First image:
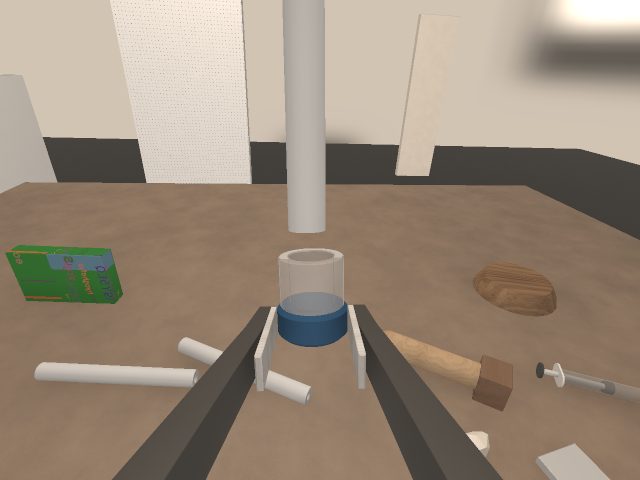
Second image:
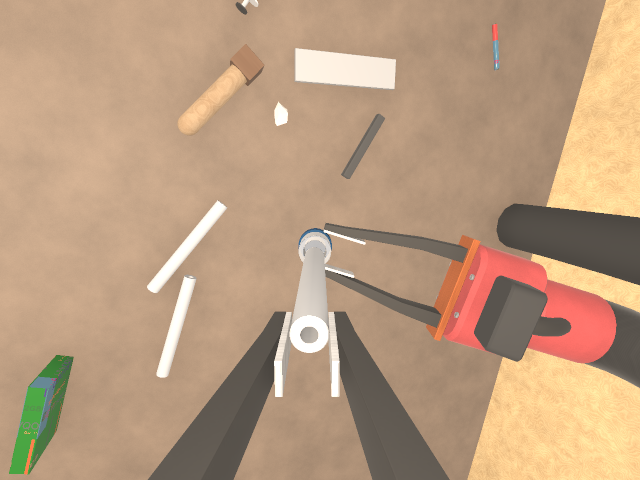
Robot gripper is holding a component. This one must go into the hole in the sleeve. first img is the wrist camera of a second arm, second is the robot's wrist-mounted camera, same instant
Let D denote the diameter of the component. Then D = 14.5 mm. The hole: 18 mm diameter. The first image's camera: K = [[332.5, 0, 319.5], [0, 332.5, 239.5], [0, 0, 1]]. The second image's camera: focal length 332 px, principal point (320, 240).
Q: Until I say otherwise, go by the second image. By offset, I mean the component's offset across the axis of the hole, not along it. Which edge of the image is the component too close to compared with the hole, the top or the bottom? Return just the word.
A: bottom
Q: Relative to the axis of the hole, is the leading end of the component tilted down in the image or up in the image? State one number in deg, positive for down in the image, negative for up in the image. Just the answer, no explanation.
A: 0.8
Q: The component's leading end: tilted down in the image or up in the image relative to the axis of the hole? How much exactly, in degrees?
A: Down, 0.8°
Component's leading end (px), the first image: (307, 229)
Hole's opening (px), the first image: (311, 255)
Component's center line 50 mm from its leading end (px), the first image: (304, 92)
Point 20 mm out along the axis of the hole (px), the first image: (309, 204)
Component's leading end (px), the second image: (314, 256)
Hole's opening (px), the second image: (314, 251)
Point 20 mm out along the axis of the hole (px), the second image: (314, 257)
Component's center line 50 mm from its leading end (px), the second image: (313, 274)
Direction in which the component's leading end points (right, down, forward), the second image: [0.00, -0.17, 0.99]
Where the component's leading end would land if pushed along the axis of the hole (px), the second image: (314, 253)
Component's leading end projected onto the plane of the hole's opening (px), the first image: (307, 255)
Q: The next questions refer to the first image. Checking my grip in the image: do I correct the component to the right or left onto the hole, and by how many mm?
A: Right, 1.3 mm
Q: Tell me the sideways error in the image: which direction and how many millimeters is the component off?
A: Left, 1.3 mm
